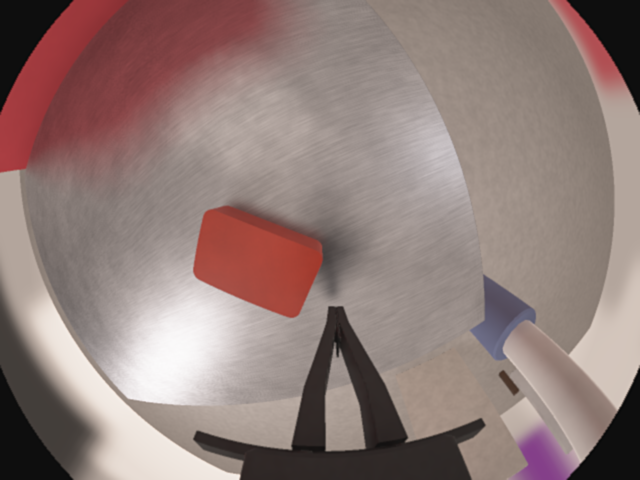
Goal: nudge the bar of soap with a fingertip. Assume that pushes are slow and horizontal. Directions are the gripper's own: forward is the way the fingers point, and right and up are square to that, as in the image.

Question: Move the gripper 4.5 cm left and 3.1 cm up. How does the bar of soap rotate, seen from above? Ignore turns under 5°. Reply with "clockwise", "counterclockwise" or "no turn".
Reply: no turn

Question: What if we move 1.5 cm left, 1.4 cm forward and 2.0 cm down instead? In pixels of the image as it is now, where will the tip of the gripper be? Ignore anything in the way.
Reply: [315, 325]

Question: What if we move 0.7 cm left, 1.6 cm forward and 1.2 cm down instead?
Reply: [325, 316]
